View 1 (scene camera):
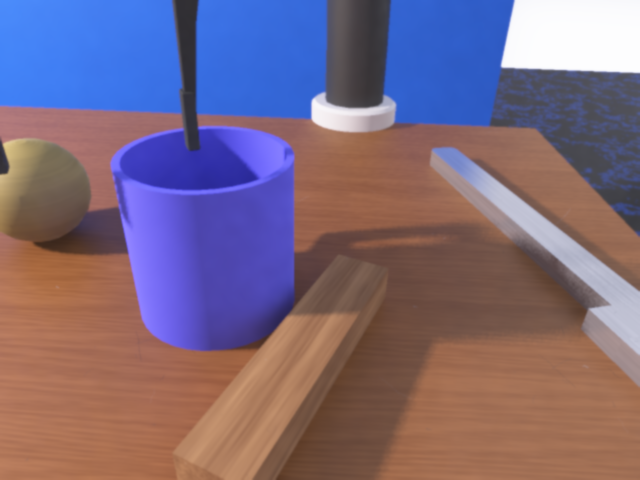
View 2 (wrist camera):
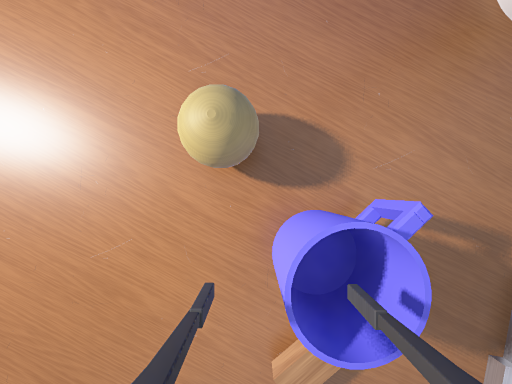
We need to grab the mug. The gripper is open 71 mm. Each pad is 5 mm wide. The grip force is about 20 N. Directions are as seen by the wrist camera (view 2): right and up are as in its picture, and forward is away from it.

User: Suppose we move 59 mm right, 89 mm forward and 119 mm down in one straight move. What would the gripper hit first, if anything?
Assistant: The mug

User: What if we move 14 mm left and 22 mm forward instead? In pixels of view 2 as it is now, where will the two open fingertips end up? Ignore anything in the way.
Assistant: [198, 274] and [310, 275]

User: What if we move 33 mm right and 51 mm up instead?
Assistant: [277, 195] and [409, 196]

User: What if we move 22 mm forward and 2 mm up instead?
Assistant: [221, 270] and [332, 271]

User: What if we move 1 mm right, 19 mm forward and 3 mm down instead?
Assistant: [222, 280] and [336, 281]

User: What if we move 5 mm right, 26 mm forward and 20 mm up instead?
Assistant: [229, 241] and [337, 242]

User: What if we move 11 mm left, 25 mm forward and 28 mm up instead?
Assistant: [206, 229] and [314, 230]
